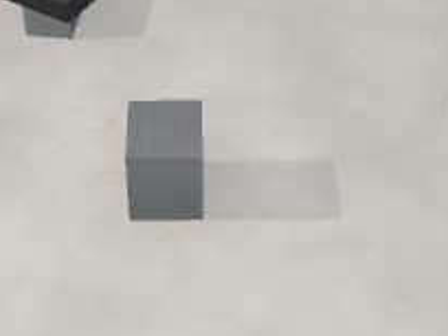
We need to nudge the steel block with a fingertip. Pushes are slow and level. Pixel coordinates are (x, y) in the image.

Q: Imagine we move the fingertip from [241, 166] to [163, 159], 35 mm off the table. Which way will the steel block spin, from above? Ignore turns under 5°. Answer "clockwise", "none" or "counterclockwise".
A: clockwise
